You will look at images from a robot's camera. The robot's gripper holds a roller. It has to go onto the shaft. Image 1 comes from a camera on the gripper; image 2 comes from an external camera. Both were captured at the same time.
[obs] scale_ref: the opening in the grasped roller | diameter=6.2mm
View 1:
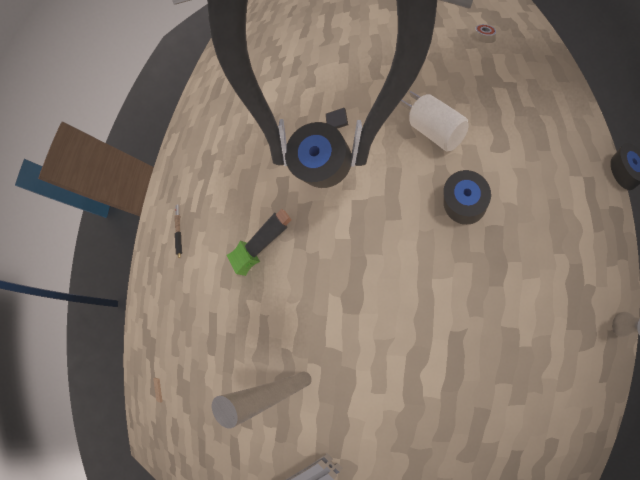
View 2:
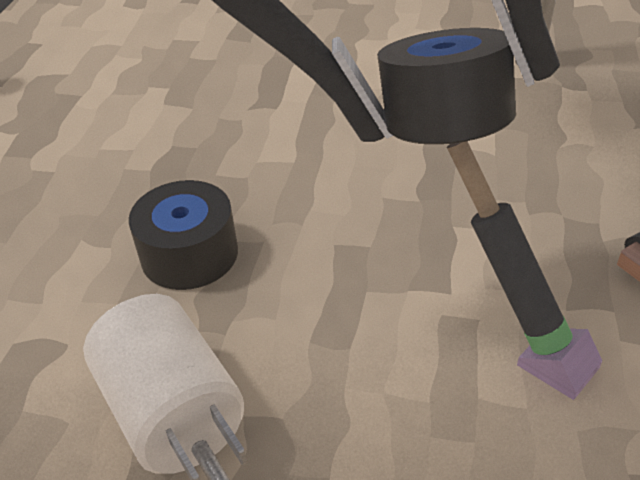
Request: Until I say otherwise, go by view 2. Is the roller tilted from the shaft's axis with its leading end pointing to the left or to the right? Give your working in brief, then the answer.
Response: Leading end at (450, 121)
20 mm back along its center line: (444, 49)
If it were straight, that would be at (418, 55)
The difference has a component of 25.2 px to the right
At about 3.84 px/mm, that's 25.2 / 3.84 = 6.6 mm
Its back end leans asin(6.6 / 20) = 19° that way, so its leading end points to the left
Answer: left
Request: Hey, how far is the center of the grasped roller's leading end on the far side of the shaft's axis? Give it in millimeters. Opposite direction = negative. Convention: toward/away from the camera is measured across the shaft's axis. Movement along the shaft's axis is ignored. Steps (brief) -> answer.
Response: Leading end at (450, 121), shaft at (456, 142)
Gap along the axis ≈ 6.4 mm
Pushed straight on, it lands at (460, 141)
Its miss has a component of 0.4 px nearer to the camera
Scale that way ≈ 0.79 px/mm
Offset = 0.4 / 0.79 = 0.5 mm
Answer: -0.5
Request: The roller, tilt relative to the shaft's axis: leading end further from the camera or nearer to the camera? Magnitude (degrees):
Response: further, 10°
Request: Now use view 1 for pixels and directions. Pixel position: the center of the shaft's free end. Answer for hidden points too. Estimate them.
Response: (325, 162)
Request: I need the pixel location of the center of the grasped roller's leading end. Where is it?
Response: (324, 160)
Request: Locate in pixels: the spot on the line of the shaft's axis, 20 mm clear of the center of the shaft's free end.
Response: (328, 157)
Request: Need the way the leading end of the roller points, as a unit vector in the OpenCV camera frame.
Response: [0.27, -0.02, 0.96]
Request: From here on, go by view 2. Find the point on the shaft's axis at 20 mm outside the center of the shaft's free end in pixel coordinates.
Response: (425, 78)
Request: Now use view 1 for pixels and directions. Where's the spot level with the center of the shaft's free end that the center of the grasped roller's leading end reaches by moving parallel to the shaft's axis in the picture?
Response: (323, 162)
